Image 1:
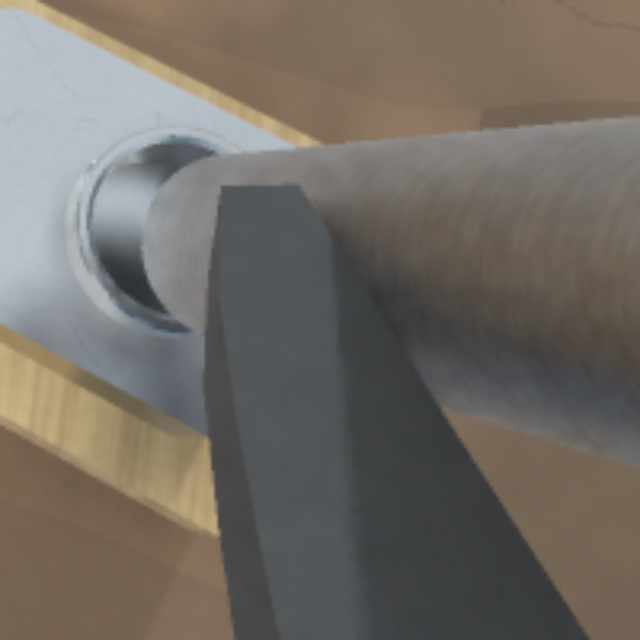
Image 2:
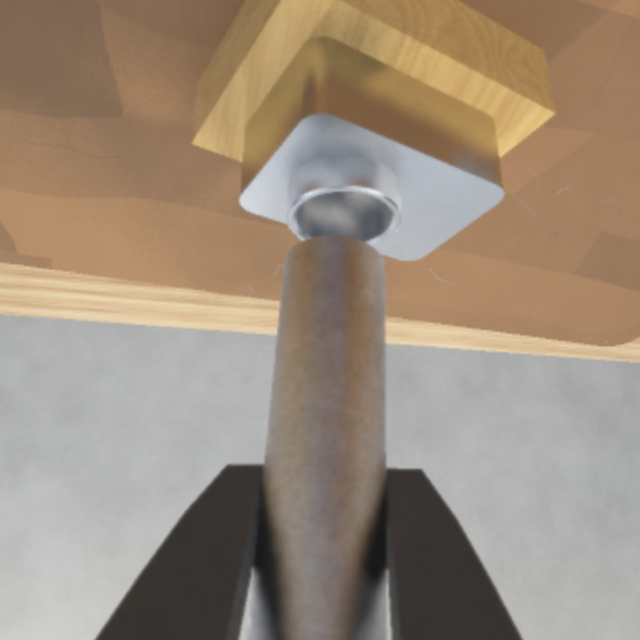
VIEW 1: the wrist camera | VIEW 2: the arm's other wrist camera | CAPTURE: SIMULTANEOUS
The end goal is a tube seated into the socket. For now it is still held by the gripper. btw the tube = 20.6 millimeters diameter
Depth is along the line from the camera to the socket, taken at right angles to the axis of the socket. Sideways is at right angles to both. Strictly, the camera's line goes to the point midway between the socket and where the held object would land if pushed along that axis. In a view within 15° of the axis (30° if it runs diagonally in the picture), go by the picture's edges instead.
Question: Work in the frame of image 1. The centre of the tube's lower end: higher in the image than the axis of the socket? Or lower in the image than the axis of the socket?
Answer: lower

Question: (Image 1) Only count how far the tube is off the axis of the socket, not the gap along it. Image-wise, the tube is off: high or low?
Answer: Low

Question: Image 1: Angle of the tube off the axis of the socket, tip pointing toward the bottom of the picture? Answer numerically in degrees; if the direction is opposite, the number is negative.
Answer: -8
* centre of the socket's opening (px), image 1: x=181, y=227
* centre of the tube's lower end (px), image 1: x=235, y=247
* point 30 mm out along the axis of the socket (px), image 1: x=254, y=190
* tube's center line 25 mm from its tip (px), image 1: x=323, y=256
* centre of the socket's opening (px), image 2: x=344, y=222
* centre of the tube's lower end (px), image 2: x=334, y=268
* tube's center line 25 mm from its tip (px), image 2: x=329, y=375
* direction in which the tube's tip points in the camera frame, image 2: [0.01, -0.83, 0.56]
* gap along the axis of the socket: 13.9 mm
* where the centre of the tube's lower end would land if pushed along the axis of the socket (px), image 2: x=334, y=211
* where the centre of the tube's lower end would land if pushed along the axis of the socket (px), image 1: x=202, y=260
